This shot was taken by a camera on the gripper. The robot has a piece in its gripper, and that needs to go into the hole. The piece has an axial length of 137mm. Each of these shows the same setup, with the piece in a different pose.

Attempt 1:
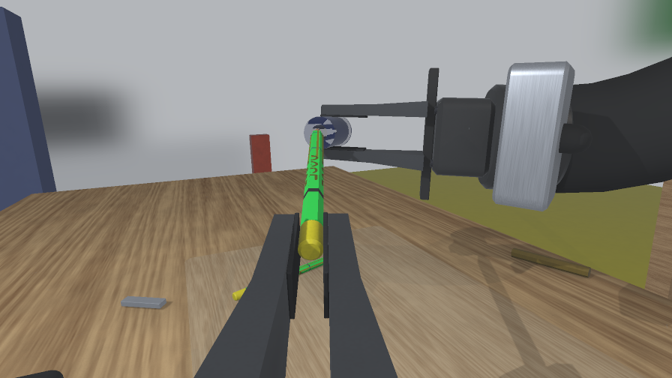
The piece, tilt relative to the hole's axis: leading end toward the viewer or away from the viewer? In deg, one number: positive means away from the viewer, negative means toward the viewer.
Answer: 15
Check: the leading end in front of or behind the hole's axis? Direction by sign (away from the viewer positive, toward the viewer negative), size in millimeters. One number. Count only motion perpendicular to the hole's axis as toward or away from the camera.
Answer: -1.7
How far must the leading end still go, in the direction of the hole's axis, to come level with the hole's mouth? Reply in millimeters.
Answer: 8.5 mm

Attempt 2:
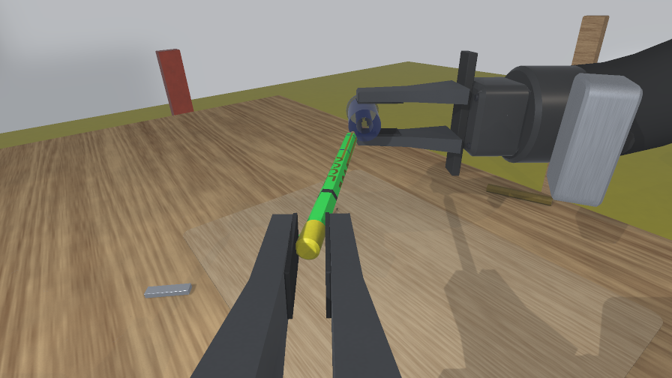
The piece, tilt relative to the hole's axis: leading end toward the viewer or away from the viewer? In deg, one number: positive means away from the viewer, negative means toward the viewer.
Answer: 1
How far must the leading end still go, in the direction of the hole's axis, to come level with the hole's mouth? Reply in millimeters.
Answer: 10.2 mm

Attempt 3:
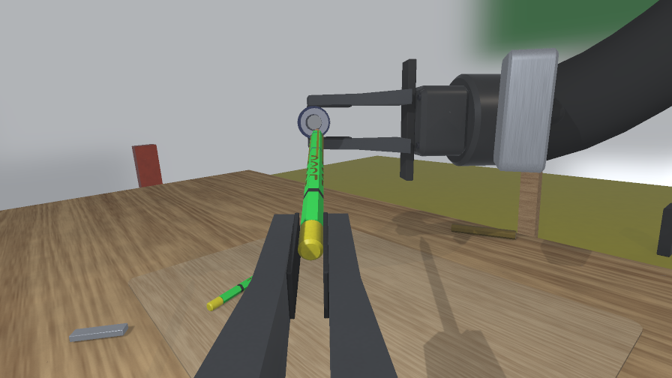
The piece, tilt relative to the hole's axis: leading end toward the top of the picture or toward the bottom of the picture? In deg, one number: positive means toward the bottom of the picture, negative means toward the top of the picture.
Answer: -15
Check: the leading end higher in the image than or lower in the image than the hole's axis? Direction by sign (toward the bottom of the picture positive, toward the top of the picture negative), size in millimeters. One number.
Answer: 3.9
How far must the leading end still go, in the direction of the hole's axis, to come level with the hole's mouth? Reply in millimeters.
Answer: Hard to tell from nearly end-on: about 0 to 17 mm. A look from the side would help.

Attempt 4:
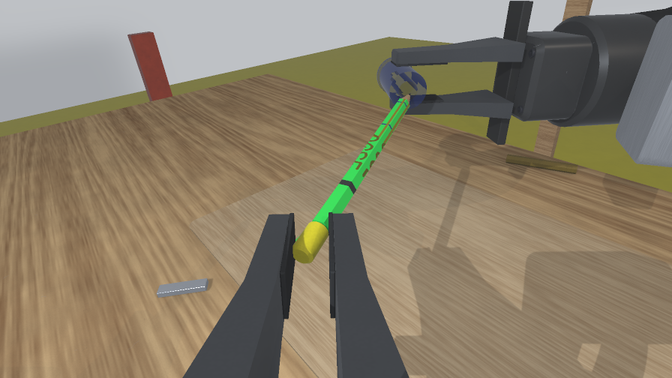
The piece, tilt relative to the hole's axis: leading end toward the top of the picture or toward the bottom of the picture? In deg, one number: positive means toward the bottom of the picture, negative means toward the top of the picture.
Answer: -9
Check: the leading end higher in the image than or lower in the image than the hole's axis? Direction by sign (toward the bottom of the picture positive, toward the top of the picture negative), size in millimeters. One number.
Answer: 1.7
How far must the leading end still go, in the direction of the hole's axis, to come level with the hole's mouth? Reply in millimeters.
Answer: 0.3 mm

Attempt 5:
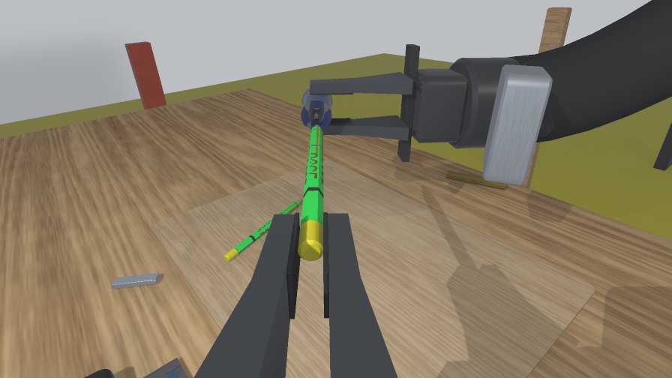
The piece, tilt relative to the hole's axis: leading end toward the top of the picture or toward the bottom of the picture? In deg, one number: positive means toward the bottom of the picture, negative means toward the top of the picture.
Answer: 0
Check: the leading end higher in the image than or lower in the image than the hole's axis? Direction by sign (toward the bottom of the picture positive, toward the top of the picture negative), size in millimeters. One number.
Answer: -1.1
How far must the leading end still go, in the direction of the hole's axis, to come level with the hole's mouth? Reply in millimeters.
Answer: Hard to tell from nearly end-on: about 3 to 31 mm. A look from the side would help.

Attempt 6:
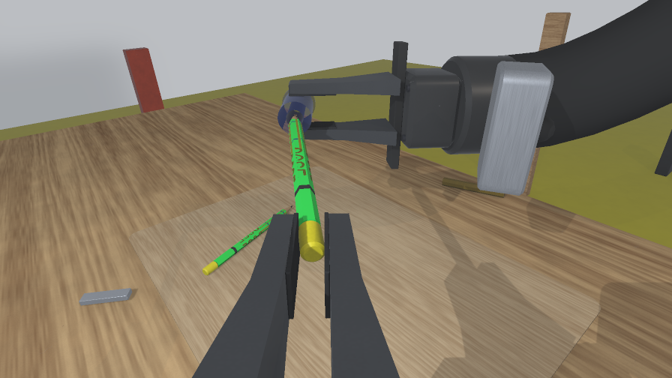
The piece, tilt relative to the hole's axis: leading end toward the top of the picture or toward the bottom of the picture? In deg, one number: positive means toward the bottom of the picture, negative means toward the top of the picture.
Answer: -4
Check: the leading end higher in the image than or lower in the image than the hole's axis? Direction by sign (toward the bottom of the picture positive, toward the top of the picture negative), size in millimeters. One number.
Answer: -2.8
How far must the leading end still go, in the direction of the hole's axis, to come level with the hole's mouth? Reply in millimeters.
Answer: 4.4 mm

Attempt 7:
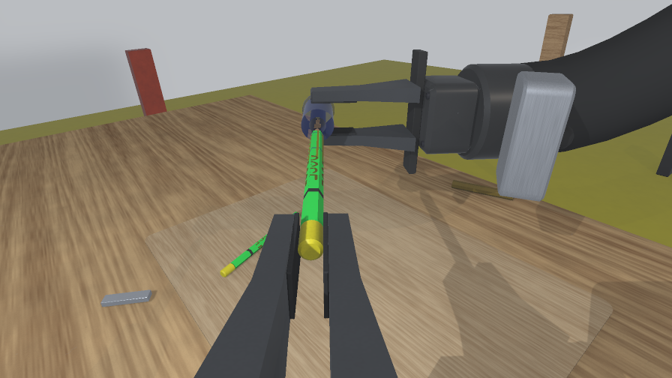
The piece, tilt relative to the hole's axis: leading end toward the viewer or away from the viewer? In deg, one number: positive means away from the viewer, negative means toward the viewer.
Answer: 0
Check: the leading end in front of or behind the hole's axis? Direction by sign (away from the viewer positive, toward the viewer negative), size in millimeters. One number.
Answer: 0.0
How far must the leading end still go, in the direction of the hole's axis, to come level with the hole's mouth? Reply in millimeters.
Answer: 7.4 mm

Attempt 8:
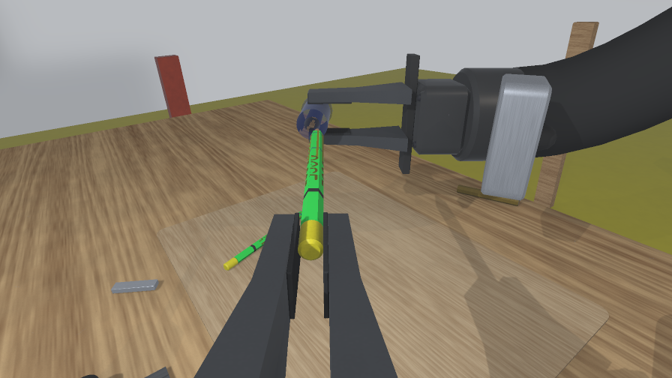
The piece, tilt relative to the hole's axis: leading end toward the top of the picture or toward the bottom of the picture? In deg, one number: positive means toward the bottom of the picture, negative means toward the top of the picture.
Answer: -1
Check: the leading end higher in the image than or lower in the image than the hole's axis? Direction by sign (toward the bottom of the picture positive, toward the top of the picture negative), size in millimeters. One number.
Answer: -2.4
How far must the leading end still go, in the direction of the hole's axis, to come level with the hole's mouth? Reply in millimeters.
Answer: Hard to tell at this size: about 0 to 24 mm. A closer look would settle it.
